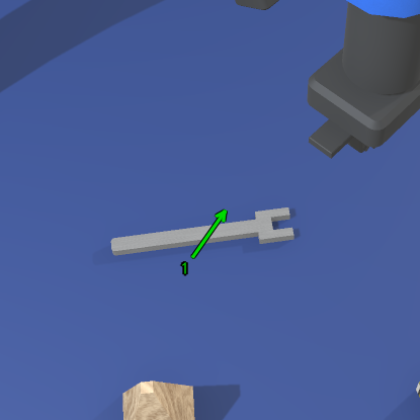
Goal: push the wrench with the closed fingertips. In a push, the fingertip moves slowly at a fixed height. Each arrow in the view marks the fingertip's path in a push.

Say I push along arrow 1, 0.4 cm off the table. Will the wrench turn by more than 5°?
Yes.
